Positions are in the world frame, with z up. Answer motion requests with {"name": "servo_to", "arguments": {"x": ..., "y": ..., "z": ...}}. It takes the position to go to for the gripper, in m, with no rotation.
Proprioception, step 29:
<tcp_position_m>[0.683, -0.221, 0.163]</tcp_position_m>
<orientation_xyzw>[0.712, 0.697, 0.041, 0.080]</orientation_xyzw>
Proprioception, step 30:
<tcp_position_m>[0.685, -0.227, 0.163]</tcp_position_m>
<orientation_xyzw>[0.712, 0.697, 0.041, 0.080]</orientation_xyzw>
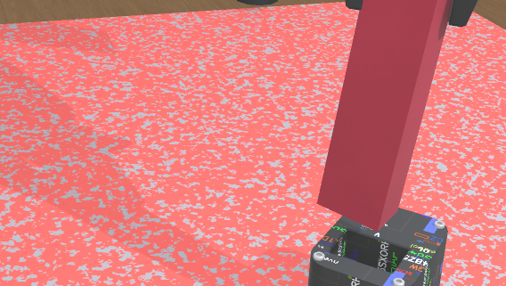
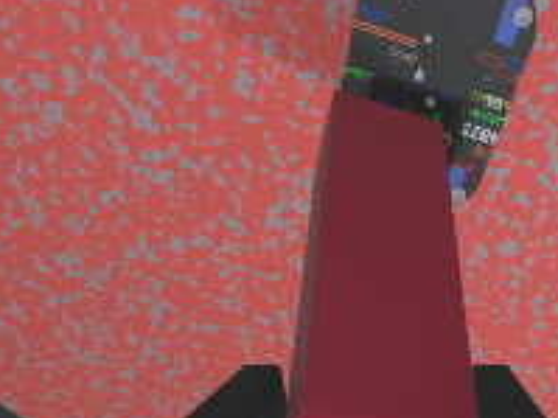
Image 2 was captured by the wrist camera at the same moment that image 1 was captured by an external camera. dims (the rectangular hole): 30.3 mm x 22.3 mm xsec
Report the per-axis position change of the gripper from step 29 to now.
[0.002, -0.006, 0.000]

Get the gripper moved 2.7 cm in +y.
{"name": "servo_to", "arguments": {"x": 0.685, "y": -0.200, "z": 0.163}}

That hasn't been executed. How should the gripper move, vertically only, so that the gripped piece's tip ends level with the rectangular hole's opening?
{"name": "servo_to", "arguments": {"x": 0.685, "y": -0.227, "z": 0.144}}
